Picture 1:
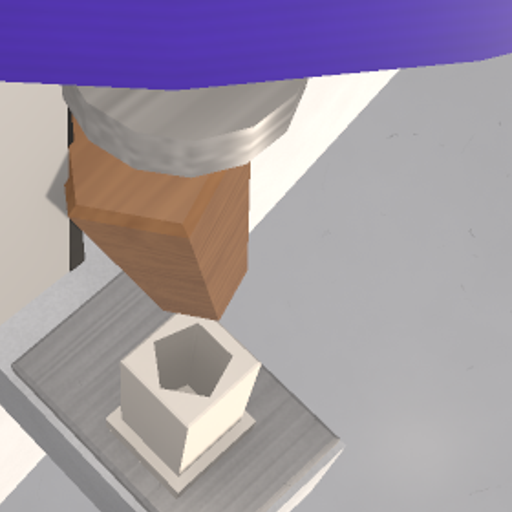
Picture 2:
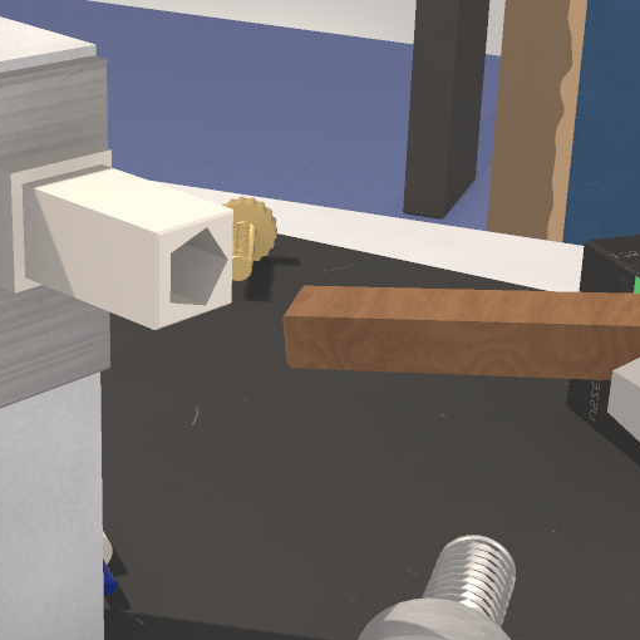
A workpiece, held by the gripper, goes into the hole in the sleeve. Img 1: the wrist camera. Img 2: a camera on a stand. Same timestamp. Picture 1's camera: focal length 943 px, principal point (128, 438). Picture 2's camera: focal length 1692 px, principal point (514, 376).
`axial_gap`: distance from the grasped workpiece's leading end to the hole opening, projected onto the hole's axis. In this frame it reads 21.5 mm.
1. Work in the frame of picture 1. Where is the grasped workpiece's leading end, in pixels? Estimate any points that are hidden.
(198, 277)

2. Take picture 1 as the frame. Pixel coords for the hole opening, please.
(190, 361)

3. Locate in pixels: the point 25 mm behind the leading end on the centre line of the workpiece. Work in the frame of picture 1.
(187, 249)

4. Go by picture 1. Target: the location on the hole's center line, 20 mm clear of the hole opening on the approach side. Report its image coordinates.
(200, 304)

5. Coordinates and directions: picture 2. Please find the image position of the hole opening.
(196, 269)

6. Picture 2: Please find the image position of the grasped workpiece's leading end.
(298, 330)

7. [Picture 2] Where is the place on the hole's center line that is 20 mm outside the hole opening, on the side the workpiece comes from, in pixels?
(299, 308)

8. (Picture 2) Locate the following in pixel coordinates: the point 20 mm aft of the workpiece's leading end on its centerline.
(434, 335)

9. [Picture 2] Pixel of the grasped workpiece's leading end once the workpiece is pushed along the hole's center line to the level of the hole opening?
(187, 288)

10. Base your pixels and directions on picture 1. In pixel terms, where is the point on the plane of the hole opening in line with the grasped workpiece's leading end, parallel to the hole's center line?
(188, 342)

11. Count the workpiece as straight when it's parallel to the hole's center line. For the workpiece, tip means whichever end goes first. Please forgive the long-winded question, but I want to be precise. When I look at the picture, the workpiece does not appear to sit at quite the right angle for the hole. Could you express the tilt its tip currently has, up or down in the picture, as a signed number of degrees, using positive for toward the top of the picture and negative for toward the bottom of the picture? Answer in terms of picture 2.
-17°

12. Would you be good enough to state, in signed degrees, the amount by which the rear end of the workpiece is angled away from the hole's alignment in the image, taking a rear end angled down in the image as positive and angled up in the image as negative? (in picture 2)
-17°

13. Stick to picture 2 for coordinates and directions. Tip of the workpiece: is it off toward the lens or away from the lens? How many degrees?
Toward the lens, 12°

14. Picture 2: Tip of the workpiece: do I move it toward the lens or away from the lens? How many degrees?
Away from the lens, 12°

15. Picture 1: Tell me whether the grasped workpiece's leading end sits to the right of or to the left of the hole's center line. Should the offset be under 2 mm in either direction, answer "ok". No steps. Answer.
ok

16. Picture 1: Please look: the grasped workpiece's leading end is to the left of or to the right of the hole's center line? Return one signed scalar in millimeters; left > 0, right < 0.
0.8

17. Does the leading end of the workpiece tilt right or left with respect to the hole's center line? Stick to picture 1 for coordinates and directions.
Right

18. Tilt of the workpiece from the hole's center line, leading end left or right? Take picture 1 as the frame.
Right
